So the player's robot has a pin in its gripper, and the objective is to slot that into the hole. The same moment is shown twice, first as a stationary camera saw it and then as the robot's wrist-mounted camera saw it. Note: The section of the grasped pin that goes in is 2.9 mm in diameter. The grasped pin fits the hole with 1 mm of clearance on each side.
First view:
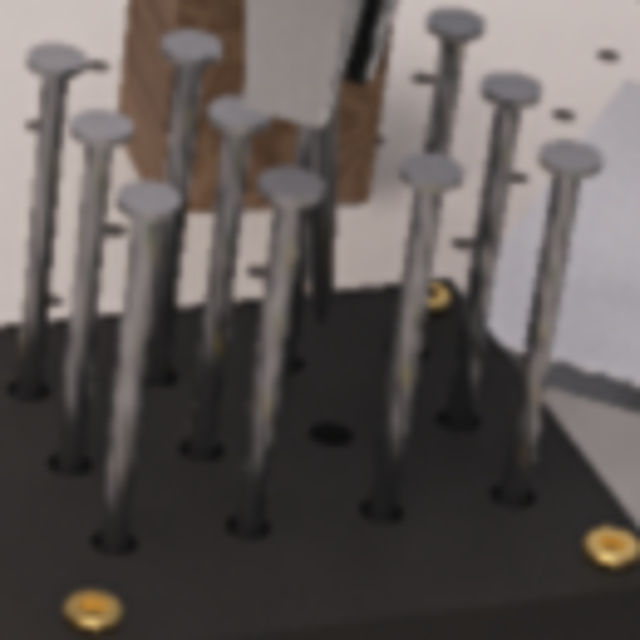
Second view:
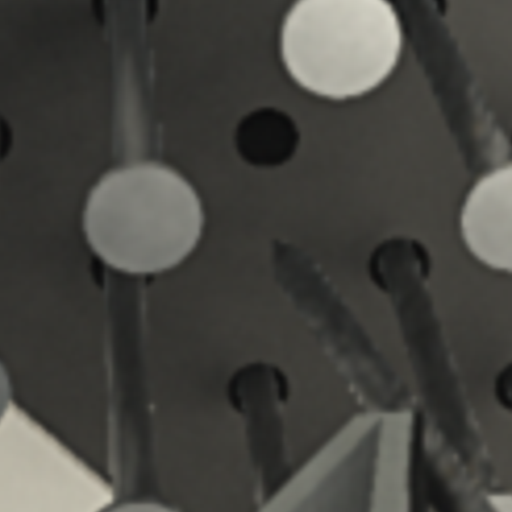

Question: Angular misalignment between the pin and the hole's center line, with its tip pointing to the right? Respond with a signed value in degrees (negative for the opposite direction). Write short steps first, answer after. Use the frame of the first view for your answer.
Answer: Tip at [320, 324]
20 mm back along its center line: [322, 179]
If it were straight, that would be at [342, 160]
The difference has a component of 16.7 px to the left
At about 9.67 px/mm, that's 16.7 / 9.67 = 1.7 mm
Its back end leans asin(1.7 / 20) = 5° that way, so its tip points to the right
Answer: 5
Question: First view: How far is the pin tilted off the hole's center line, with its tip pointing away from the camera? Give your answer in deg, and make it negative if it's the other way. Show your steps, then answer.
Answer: Tip at [320, 324]
20 mm back along its center line: [322, 179]
If it were straight, that would be at [342, 160]
The difference has a component of 16.9 px nearer to the camera
At about 4.63 px/mm, that's 16.9 / 4.63 = 3.7 mm
Its back end leans asin(3.7 / 20) = 11° that way, so its tip points further from the camera
Answer: 11
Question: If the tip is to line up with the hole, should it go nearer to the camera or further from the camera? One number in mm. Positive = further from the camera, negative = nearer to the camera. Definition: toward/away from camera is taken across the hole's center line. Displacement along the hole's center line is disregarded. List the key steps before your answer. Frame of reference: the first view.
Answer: The first view: tip at [320, 324], hole at [331, 434]
The second view: tip at [274, 241], hole at [266, 138]
Let g be the gap along the axis, d the offset away from the first view's camera, and s the offset to the right in the first view
s ≈ -2.7 mm
In the first view it looks 11.6 mm out along the axis: 0.84 g + 0.54 d = 11.6
In the second view it looks -1.1 mm across the axis (right is positive): -0.99 d - 0.1 s = -1.1
Solving: g = 12.9 mm, d = 1.4 mm
Answer: -1.4
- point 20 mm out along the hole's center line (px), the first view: [352, 276]
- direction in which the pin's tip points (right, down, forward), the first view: [0.10, 0.73, 0.68]
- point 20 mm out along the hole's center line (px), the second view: [291, 242]
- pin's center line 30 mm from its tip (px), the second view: [420, 447]
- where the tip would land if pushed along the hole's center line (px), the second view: [259, 175]
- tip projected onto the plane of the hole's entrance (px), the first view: [307, 424]
